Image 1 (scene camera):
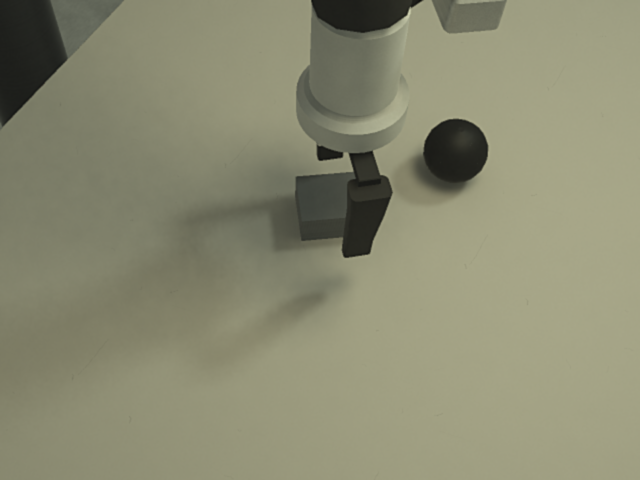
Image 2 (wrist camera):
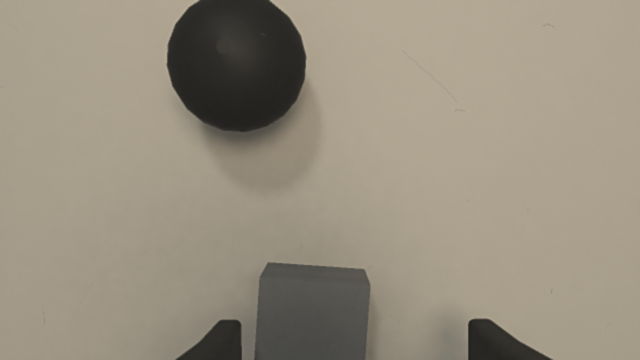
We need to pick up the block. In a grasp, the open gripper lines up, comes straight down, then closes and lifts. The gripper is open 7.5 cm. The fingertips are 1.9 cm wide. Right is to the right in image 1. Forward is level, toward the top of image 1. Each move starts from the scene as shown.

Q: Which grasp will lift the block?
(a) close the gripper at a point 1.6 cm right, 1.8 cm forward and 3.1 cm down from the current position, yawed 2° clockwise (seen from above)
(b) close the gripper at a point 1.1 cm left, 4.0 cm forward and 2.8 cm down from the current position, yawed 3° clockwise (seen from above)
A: (a)
